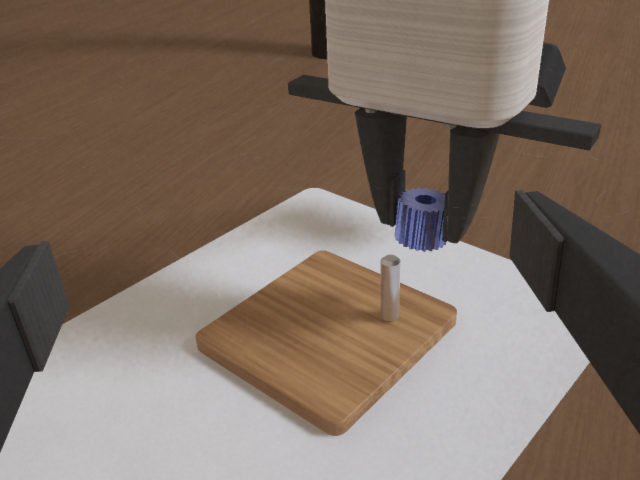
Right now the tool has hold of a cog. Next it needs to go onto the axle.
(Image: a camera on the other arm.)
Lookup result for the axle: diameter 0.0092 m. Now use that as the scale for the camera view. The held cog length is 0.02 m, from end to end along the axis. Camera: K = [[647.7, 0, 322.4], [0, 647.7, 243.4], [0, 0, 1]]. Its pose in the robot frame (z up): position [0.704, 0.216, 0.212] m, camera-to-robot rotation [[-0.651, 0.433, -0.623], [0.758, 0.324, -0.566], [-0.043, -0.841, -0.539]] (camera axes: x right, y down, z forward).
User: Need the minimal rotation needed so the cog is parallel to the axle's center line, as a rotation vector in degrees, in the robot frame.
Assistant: [2, 4, 0]
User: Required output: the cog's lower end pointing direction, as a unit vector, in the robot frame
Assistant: [0.07, -0.04, -1.00]
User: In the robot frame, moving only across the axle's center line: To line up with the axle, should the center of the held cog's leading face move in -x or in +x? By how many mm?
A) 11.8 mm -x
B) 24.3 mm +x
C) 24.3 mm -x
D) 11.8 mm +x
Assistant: D
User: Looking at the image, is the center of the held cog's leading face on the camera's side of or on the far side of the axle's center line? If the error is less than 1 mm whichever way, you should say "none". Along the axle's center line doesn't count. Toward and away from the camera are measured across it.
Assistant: far side
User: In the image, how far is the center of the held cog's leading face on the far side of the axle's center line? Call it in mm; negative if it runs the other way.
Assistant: 5.2
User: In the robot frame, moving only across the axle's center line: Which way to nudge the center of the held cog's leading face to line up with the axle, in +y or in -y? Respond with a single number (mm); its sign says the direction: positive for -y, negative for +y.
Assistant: 8.4
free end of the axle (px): (390, 257)
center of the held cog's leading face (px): (420, 238)
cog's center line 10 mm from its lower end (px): (423, 219)
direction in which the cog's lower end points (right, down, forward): [-0.03, 0.86, 0.51]
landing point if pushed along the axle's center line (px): (419, 252)
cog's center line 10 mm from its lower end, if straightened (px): (421, 219)
